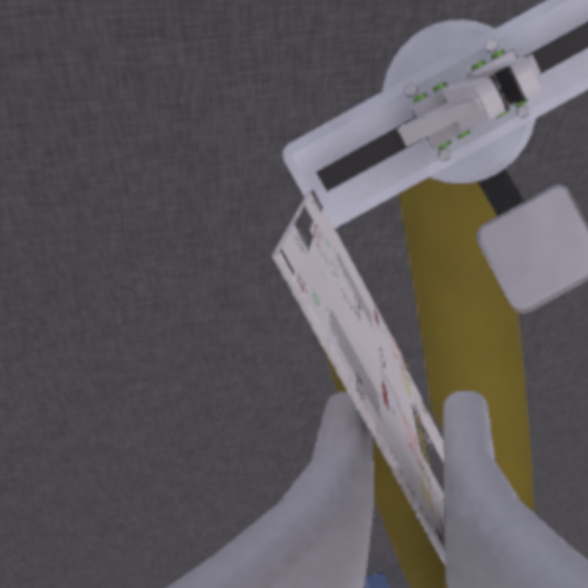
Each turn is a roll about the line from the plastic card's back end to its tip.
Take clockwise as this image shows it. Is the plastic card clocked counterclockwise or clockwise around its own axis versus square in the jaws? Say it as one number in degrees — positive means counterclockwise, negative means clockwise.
26.3

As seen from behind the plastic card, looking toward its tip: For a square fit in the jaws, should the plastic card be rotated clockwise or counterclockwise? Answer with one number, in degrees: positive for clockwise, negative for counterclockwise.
26.3

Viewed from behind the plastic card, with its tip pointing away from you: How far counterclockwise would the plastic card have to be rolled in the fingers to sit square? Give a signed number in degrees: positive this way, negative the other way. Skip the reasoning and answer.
-26.3

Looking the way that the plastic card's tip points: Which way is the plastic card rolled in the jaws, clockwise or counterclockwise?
counterclockwise
